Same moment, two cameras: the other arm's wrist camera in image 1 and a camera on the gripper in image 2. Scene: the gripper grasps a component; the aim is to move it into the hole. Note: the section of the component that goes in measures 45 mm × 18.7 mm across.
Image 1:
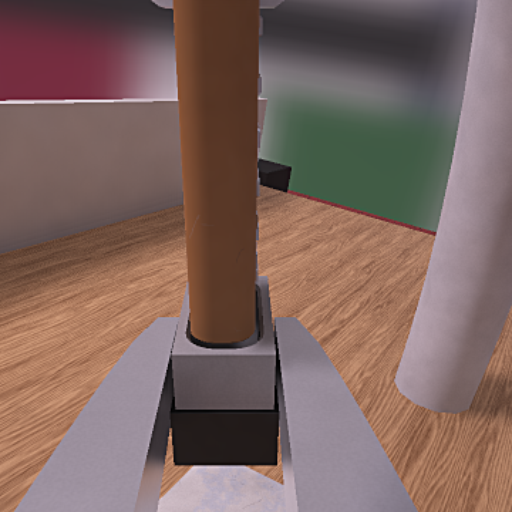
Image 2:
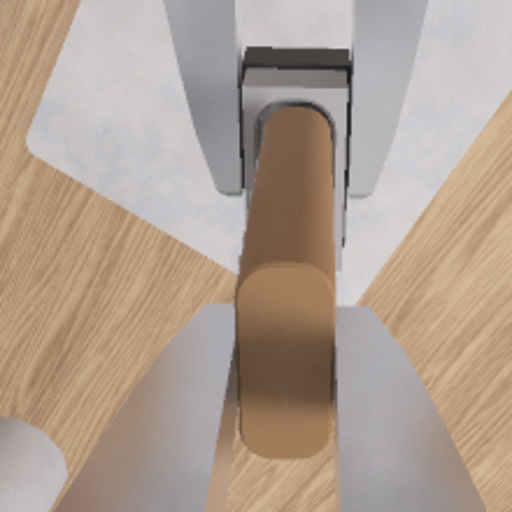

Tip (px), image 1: (224,308)
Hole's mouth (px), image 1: (226,309)
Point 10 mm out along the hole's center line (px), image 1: (225,280)
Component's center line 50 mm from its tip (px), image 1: (221,142)
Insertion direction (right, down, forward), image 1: [0.00, 0.87, 0.50]
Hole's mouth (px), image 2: (294,184)
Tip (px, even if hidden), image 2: (296,185)
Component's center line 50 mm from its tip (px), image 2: (292,262)
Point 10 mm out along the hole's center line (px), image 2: (293,197)
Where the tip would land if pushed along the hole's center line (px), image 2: (296,184)
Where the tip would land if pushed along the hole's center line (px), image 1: (224,309)
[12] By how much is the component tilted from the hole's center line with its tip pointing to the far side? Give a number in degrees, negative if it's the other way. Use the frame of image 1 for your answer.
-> 0
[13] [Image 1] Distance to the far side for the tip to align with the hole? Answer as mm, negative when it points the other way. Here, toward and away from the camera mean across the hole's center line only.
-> -0.2
